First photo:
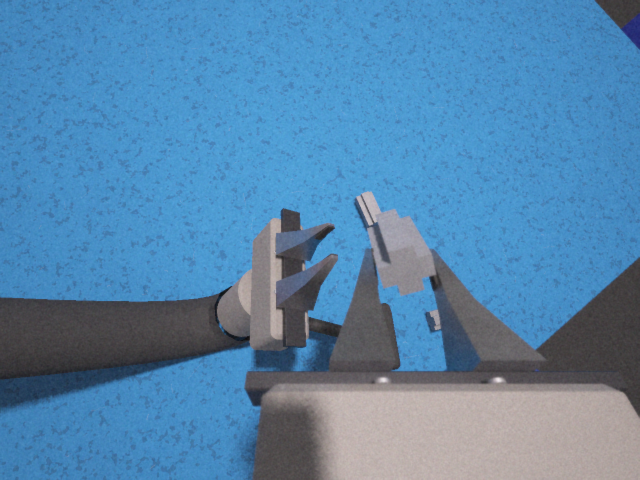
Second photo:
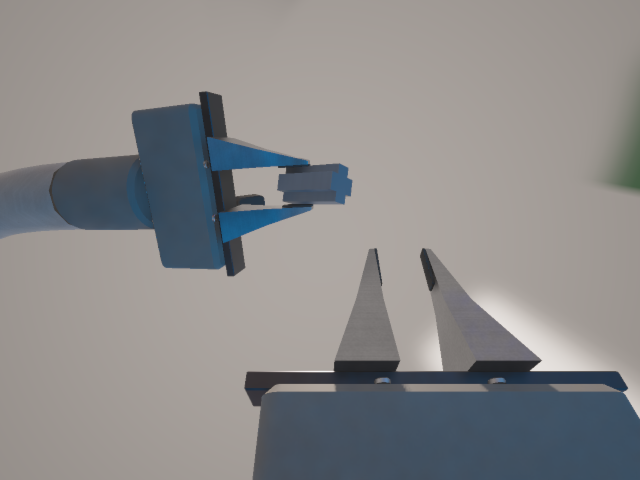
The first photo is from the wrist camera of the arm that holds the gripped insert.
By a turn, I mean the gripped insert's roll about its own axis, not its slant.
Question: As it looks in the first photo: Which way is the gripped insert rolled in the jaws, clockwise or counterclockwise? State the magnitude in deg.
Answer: Counterclockwise, 19.2 deg
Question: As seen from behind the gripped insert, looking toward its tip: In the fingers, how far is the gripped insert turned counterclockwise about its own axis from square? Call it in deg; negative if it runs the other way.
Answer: 19.2
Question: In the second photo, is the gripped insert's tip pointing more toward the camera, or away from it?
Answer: Toward
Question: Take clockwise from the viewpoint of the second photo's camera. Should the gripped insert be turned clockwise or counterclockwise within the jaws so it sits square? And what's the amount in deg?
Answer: Counterclockwise, 19.2 deg
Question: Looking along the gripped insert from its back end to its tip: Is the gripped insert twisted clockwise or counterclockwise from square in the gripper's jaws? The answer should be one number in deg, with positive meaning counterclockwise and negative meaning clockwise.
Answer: 19.2
